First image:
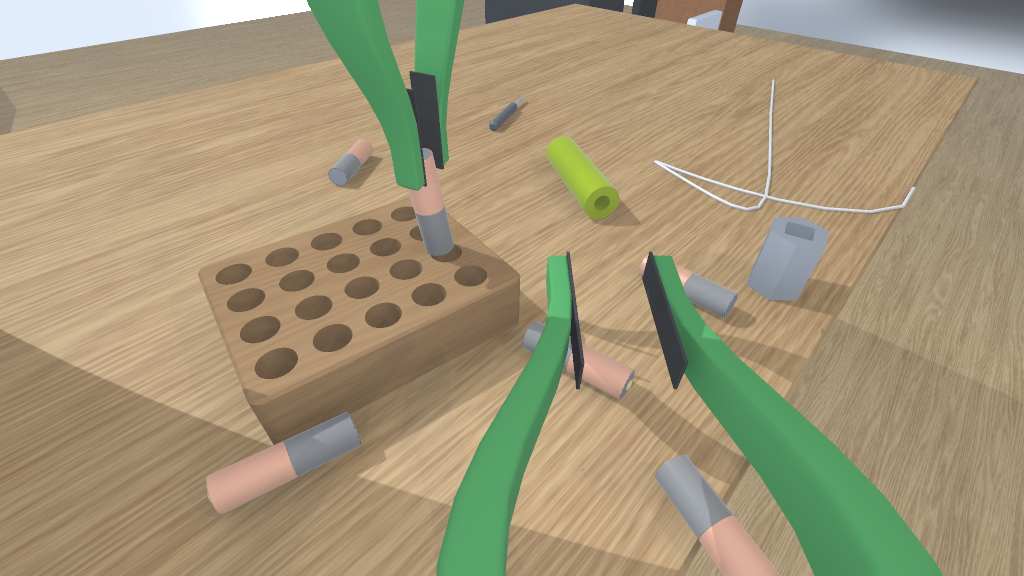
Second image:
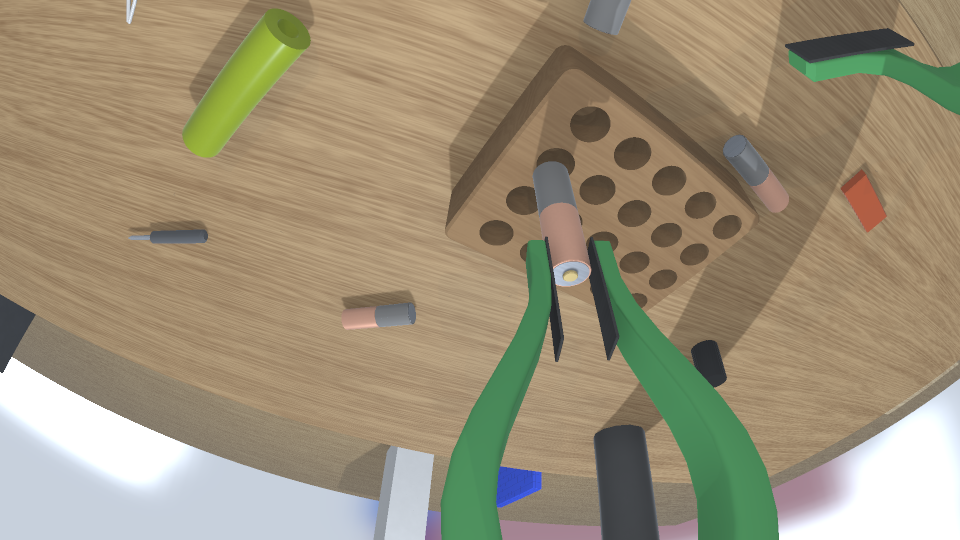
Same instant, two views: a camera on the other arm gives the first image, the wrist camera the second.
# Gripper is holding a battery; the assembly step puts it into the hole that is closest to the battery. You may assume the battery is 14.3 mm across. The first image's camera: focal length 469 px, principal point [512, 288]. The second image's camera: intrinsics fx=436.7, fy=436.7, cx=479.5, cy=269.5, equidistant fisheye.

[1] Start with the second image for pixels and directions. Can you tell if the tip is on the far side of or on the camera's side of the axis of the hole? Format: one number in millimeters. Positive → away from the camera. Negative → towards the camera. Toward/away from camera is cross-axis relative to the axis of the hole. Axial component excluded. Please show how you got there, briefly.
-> The second image: tip at [550, 174], hole at [555, 164]
The first image: tip at [440, 247], hole at [446, 252]
Let g be the gap along the axis, d the offset away from the second image's camera, and s the offset to the right in the second image
s ≈ -2.7 mm
In the second image it looks 3.7 mm out along the axis: 0.55 g + 0.84 d + 0.01 s = 3.7
In the first image it looks 3.0 mm out along the axis: 0.8 g + 0.2 d - 0.56 s = 3.0
Solving: g = 0.9 mm, d = 3.8 mm
Answer: +3.8

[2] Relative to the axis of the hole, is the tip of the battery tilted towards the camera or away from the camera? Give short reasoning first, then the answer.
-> Tip at [550, 174]
50 mm back along its center line: [570, 274]
If it were straight, that would be at [560, 264]
The difference has a component of 11.2 px away from the camera
At about 2.15 px/mm, that's 11.2 / 2.15 = 5.2 mm
Its rear end leans asin(5.2 / 50) = 6° that way, so its tip points towards the camera
Answer: Towards

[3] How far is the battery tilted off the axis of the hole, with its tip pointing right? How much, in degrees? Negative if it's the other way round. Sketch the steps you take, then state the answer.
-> Tip at [550, 174]
50 mm back along its center line: [570, 274]
If it were straight, that would be at [560, 264]
The difference has a component of 8.7 px right
At about 3.13 px/mm, that's 8.7 / 3.13 = 2.8 mm
Its rear end leans asin(2.8 / 50) = 3° that way, so its tip points left
Answer: -3
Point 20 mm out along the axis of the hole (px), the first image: [442, 218]
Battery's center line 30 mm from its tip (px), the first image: [426, 195]
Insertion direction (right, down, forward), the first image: [-0.01, 0.75, 0.66]
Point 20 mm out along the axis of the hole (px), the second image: [560, 194]
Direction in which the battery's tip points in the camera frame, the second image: [-0.02, -0.79, 0.62]
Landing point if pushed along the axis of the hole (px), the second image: [550, 173]
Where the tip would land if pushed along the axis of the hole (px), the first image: [440, 248]
